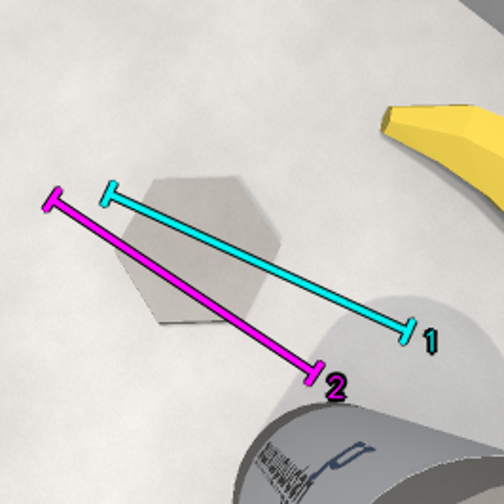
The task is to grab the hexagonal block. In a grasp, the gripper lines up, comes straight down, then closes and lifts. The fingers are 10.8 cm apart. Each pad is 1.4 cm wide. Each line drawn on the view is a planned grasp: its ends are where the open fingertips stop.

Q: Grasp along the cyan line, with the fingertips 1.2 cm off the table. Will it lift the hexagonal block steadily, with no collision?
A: Yes
